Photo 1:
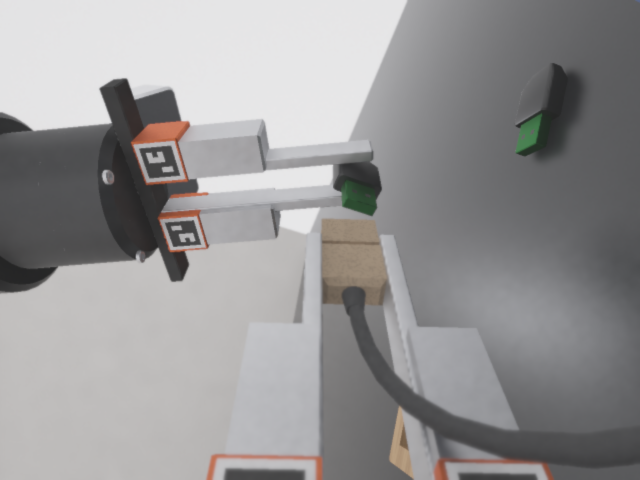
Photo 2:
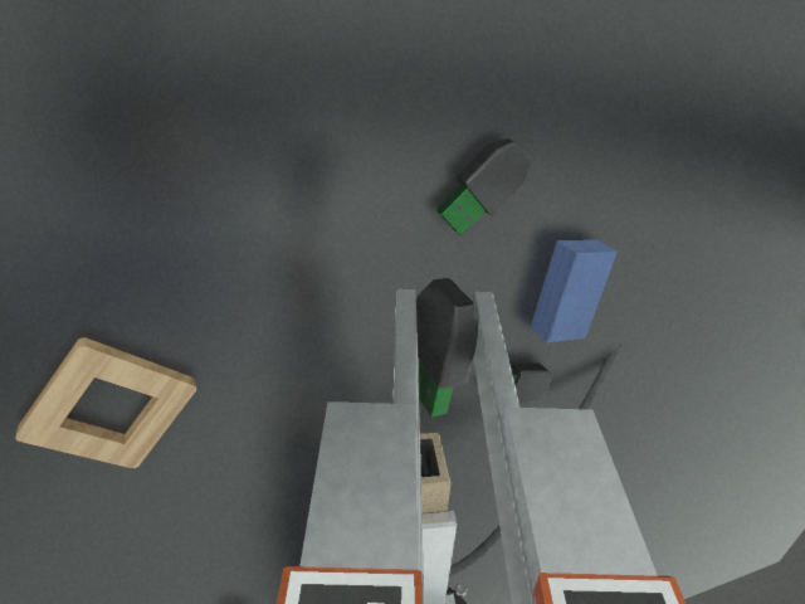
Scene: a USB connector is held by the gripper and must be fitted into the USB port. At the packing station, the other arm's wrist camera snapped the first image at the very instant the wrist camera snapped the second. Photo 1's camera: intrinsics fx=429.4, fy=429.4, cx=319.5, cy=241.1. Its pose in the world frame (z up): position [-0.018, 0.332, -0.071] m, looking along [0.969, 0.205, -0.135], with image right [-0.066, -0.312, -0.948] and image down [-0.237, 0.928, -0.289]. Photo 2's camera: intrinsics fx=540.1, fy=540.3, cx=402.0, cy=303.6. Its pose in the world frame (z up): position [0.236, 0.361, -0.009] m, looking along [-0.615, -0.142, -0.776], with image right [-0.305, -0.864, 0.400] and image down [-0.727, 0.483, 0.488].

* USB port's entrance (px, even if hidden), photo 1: (347, 231)
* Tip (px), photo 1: (359, 207)
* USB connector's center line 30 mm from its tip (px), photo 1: (354, 164)
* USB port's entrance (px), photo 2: (427, 457)
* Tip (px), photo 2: (427, 399)
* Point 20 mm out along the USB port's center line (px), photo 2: (432, 402)
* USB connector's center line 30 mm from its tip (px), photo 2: (450, 302)
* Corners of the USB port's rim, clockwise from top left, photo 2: (414, 439), (432, 438), (440, 475), (421, 477)
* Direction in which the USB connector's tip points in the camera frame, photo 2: [-0.14, 0.82, 0.55]
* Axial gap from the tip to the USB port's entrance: 15.7 mm
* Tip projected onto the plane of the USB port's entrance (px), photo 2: (424, 441)
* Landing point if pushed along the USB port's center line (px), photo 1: (363, 231)

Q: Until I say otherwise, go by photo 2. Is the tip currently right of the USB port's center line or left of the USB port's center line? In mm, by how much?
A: Left, 1.1 mm

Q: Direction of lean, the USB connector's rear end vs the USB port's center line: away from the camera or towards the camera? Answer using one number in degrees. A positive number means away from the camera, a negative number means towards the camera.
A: +1

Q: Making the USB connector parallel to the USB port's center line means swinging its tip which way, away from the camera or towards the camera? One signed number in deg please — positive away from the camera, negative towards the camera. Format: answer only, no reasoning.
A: +1

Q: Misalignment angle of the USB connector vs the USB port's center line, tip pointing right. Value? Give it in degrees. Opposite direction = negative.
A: -6

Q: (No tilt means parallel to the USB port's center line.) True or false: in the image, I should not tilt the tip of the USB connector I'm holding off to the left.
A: True

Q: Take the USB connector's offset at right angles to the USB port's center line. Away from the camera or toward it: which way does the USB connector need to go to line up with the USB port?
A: toward

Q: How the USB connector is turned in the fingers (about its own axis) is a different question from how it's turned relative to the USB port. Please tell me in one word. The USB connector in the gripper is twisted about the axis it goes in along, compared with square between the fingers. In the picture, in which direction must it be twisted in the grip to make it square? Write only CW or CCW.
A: CW

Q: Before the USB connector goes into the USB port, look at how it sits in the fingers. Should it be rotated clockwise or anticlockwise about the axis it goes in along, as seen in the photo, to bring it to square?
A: It should be rotated clockwise.

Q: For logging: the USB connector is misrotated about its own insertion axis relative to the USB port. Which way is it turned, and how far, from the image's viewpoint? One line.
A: counterclockwise 19 degrees

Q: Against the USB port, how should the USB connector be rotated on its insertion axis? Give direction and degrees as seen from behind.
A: Clockwise 19°

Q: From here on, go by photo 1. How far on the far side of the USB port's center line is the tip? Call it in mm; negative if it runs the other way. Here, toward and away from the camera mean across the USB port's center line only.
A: +0.9

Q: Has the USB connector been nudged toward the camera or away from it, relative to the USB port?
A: Away from it
